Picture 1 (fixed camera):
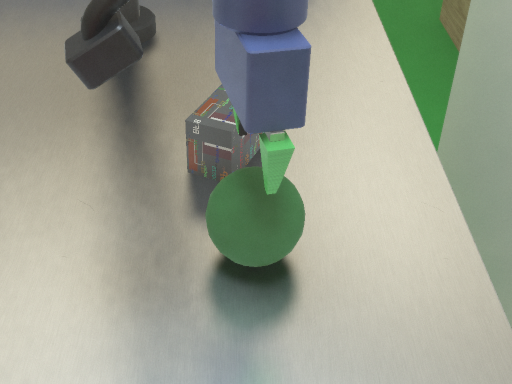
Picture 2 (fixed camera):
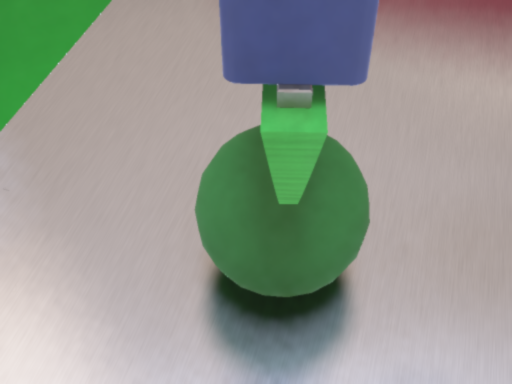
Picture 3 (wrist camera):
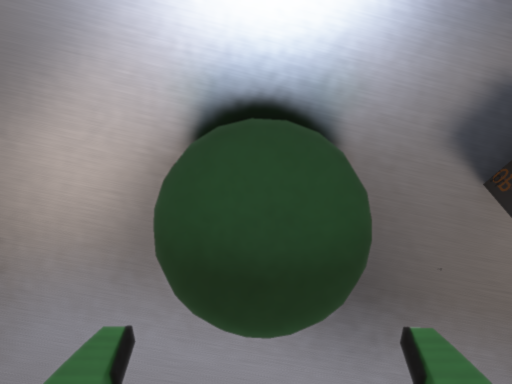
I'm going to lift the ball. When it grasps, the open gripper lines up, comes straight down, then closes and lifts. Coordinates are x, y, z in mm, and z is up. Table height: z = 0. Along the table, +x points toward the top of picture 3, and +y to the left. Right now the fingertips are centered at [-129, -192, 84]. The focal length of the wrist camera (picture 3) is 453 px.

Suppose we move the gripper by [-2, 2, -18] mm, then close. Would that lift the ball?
No.
